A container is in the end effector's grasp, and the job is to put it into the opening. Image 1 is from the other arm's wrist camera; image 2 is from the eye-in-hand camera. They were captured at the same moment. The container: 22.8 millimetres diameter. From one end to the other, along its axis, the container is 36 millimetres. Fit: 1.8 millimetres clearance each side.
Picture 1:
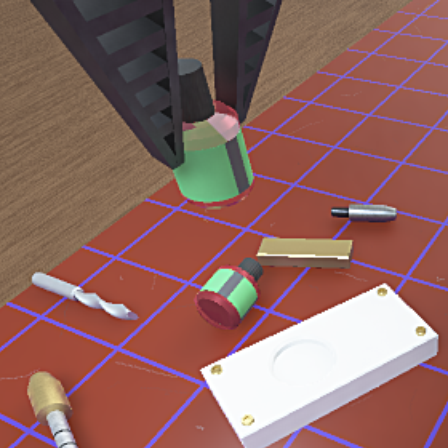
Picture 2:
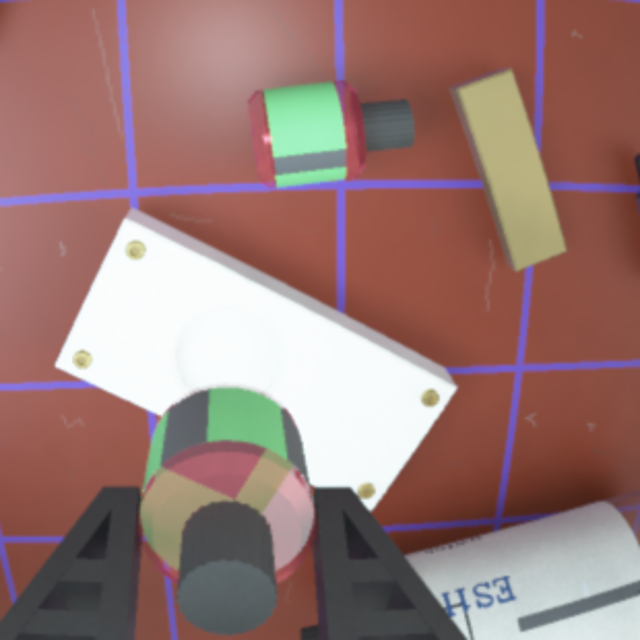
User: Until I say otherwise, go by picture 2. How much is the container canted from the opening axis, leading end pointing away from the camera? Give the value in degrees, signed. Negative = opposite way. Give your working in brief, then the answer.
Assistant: Leading end at (227, 444)
30 mm back along its center line: (227, 566)
If it were straight, that would be at (227, 566)
The difference has a component of 0.0 px further from the camera
At about 6.54 px/mm, that's 0.0 / 6.54 = 0.0 mm
Its rear end leans asin(0.0 / 30) = 0° that way
Final answer: 0

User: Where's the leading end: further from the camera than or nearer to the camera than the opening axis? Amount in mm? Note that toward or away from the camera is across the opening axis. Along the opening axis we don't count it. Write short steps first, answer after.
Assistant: Picture 2: leading end at (227, 444), opening at (228, 361)
Picture 1: leading end at (220, 192), opening at (302, 359)
Let g be the gap along the axis, d the offset away from picture 2's camera, and s the offset to the right in picture 2
s ≈ -0.3 mm
In picture 2 it looks 12.7 mm out along the axis: 0.39 g + 0.92 d = 12.7
In picture 1 it looks 58.2 mm out along the axis: 0.68 g - 0.52 d + 0.52 s = 58.2
Solving: g = 72.8 mm, d = -17.0 mm
Final answer: 17.0 mm nearer
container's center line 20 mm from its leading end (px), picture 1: (199, 128)
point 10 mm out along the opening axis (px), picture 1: (298, 343)
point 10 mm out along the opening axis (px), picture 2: (228, 378)
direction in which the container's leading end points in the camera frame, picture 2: [0.00, -0.40, 0.92]
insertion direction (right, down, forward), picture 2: [0.00, -0.40, 0.92]
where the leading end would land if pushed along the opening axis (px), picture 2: (227, 295)
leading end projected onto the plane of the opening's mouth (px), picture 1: (269, 346)
